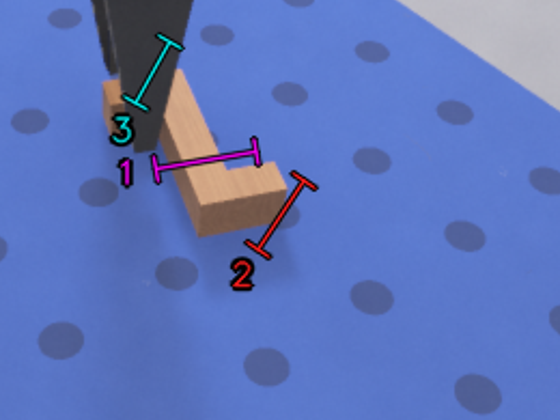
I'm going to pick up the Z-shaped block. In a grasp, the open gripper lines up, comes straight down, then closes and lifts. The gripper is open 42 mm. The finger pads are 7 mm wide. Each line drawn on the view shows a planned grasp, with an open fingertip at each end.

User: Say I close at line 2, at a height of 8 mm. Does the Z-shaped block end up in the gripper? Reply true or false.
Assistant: false
